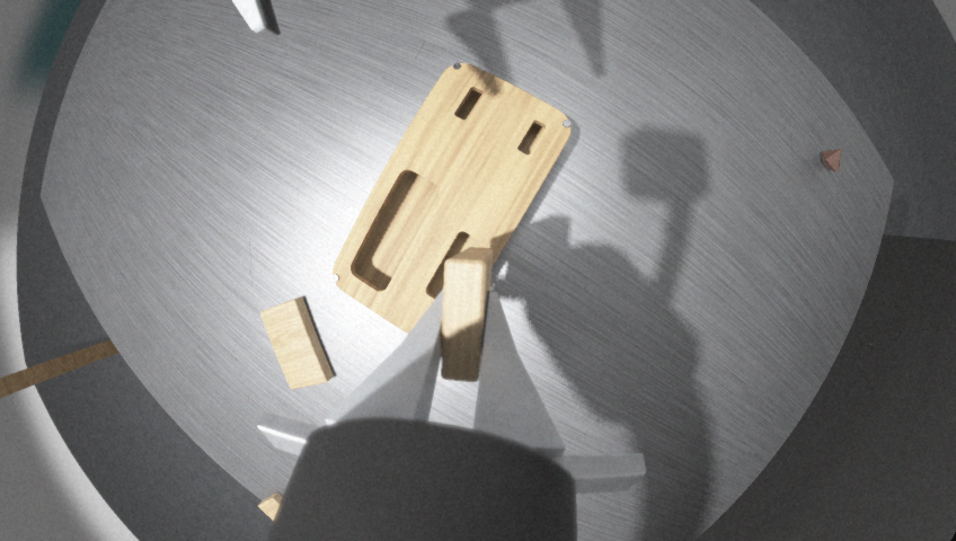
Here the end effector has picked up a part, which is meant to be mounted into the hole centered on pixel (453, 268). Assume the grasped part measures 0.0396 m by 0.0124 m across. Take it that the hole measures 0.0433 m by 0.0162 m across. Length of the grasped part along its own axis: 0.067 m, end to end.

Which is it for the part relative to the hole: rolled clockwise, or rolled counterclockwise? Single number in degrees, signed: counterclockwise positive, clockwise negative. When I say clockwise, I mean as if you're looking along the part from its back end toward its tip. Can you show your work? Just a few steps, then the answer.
Across its tip, its midline runs from (467, 286) to (488, 287)
Matched to the hole, that would run from (469, 281) to (487, 292)
So it's rolled about 28° counterclockwise
Answer: 28

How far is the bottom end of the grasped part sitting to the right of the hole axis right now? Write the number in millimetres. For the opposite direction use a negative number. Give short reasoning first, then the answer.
Tip at (478, 287), hole at (453, 268)
Gap along the axis ≈ 27.5 mm
Pushed straight in, it lands at (481, 278)
Its miss has a component of 28.6 px right
Scale that way ≈ 1.73 px/mm
Offset = 28.6 / 1.73 = 16.5 mm
Answer: 16.5

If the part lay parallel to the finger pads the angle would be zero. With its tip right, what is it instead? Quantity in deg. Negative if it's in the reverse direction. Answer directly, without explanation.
0

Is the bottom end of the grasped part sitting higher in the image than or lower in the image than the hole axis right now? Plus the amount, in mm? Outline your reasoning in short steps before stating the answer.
Tip at (478, 287), hole at (453, 268)
Gap along the axis ≈ 27.5 mm
Pushed straight in, it lands at (481, 278)
Its miss has a component of 10.1 px toward the bottom of the picture
Scale that way ≈ 1.72 px/mm
Offset = 10.1 / 1.72 = 5.9 mm
Answer: lower, 5.9 mm

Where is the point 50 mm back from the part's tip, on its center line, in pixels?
(467, 311)

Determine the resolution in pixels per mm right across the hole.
1.7

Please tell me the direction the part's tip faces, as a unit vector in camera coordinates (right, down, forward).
[0.11, -0.11, 0.99]
